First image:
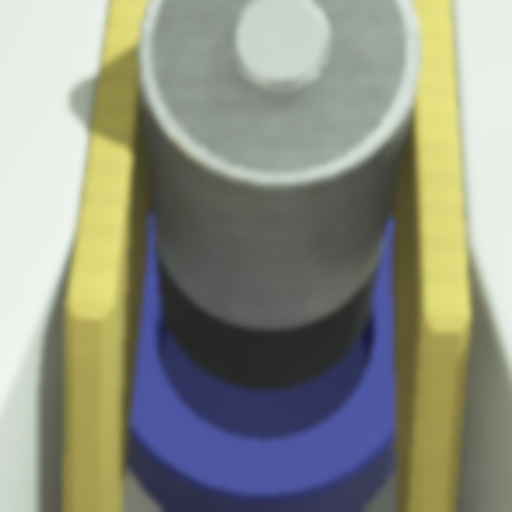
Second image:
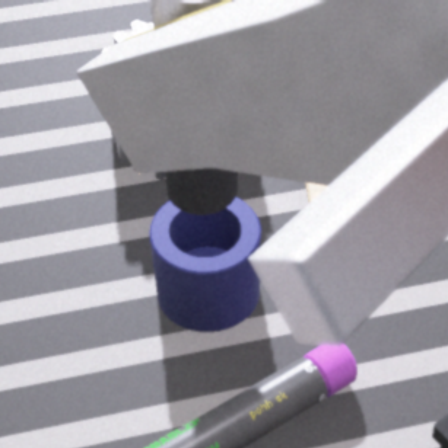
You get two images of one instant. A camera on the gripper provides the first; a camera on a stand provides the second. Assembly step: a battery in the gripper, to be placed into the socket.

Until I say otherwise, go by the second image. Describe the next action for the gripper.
It's lined up and straight, so push it straight in.
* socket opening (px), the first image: (265, 325)
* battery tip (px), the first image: (266, 282)
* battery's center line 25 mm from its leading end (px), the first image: (272, 179)
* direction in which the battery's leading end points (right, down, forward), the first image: [-0.04, 0.47, 0.88]
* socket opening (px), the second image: (205, 229)
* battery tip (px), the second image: (202, 190)
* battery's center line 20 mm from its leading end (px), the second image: (198, 114)
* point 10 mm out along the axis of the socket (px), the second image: (203, 196)
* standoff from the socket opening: 11.7 mm
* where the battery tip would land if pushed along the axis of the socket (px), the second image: (204, 229)
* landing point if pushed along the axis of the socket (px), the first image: (264, 322)
